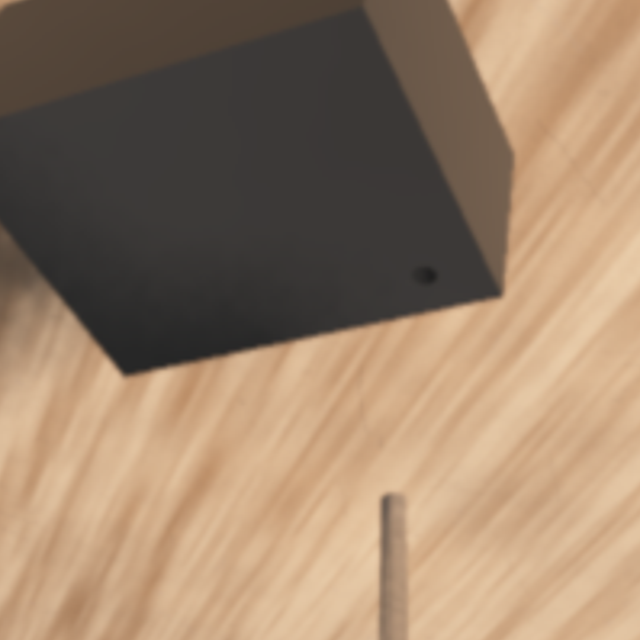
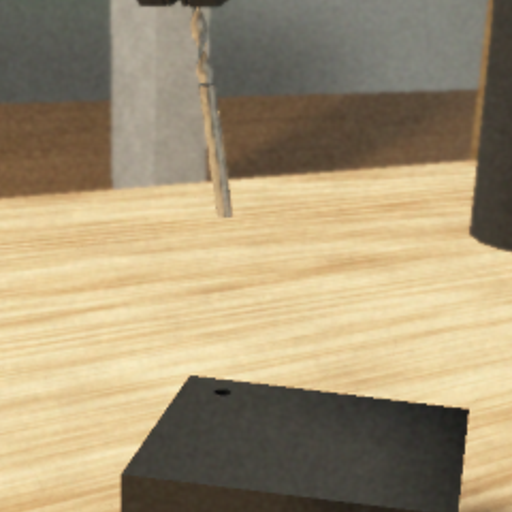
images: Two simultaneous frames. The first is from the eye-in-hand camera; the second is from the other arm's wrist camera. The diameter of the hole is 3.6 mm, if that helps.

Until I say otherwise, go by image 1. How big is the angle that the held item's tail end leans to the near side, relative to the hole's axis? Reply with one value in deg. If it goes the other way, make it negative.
8
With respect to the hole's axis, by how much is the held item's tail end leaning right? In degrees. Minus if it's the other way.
6
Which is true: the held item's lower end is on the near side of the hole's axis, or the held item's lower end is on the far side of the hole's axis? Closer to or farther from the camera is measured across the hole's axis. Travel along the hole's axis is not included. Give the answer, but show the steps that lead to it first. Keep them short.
Image 1: leading end at [393, 499], hole at [424, 275]
Image 2: leading end at [225, 217], hole at [222, 392]
Let g be the gap along the axis, d the offset away from image 1's camera, and s the offset to the right in image 1
s ≈ -0.1 mm
In image 1 it looks 26.8 mm out along the axis: 0.7 g + 0.72 d = 26.8
In image 2 it looks -0.6 mm across the axis (right is positive): 0.64 d - 0.77 s = -0.6
Solving: g = 39.4 mm, d = -1.1 mm
Answer: Near side
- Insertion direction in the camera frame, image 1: [0.11, -0.74, 0.67]
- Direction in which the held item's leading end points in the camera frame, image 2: [0.06, 0.89, 0.46]
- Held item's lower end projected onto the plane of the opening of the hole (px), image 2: [219, 393]
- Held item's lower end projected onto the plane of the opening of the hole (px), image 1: [424, 270]
